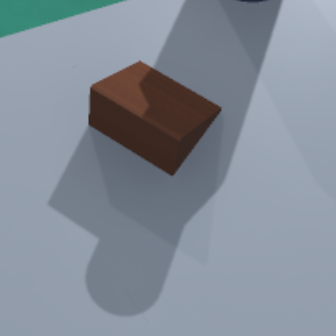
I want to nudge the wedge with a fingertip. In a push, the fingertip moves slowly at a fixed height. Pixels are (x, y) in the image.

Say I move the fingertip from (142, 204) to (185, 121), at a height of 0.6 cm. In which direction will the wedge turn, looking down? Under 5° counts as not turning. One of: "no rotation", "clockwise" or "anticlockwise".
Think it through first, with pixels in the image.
In the image, it goes mostly up.
The center of mass is at (150, 114). Projected to the push's height, it's at (149, 120).
The push's line passes right of the center of mass.
Pushing up, right of the center of mass, turns it counterclockwise.
Answer: anticlockwise
